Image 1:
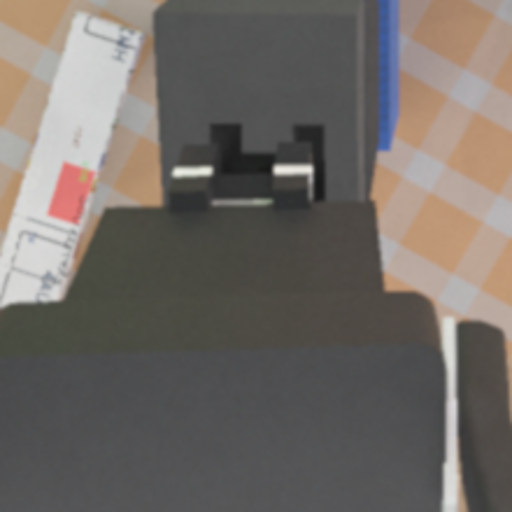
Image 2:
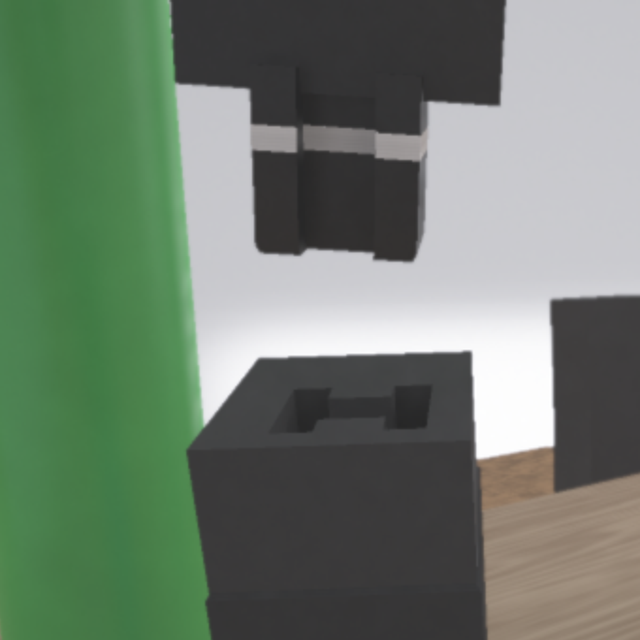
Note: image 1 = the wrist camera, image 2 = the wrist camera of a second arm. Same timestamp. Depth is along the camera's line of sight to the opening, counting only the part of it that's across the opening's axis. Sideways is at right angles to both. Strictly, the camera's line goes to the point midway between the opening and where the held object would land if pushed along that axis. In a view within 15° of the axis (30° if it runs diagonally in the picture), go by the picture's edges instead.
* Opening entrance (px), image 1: (268, 178)
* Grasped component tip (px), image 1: (250, 199)
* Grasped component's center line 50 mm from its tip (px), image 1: (228, 339)
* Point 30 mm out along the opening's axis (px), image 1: (244, 240)
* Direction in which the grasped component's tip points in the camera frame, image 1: [-0.08, -0.27, 0.96]
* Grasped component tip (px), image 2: (345, 245)
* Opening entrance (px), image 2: (355, 407)
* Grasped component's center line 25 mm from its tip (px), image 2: (345, 52)
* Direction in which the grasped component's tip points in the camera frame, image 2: [-0.07, 0.92, 0.39]
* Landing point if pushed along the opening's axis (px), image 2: (359, 399)
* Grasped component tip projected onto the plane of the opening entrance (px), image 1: (267, 156)
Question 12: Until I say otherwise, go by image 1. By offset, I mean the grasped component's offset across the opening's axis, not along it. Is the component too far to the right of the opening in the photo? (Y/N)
N
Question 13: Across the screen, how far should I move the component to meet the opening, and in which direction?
2 mm to the right
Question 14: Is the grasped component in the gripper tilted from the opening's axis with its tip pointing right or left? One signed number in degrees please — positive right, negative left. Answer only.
-5
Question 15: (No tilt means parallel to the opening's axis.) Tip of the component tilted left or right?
Left
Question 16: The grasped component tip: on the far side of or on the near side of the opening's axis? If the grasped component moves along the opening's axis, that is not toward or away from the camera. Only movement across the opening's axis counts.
Near side
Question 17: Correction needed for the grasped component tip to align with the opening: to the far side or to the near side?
Far side
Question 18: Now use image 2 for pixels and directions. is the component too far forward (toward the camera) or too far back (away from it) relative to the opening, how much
too far back, 4 mm
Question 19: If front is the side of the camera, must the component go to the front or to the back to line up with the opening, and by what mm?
To the front, 4 mm.
